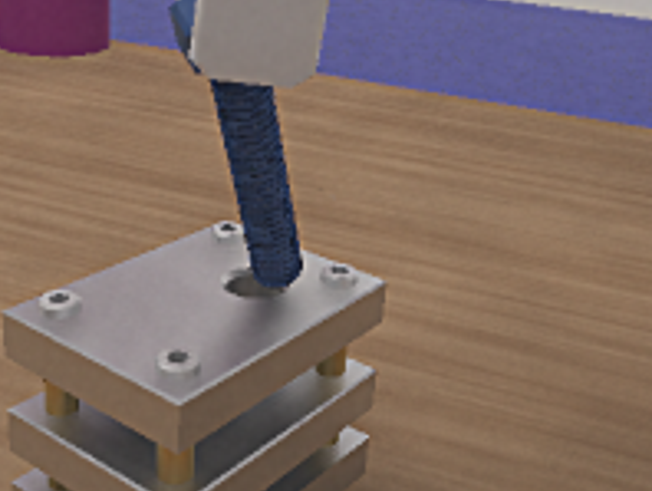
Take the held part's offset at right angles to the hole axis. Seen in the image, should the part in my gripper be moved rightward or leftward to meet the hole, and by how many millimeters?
Leftward, 3.4 mm
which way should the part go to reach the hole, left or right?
left
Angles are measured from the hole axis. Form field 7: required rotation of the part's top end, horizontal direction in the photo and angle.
Right, 10.2°
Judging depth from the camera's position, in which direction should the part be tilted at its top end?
Away from the camera's position
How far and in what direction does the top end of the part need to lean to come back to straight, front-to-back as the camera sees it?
22.6° away from the camera
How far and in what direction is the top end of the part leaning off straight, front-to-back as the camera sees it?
22.6° toward the camera
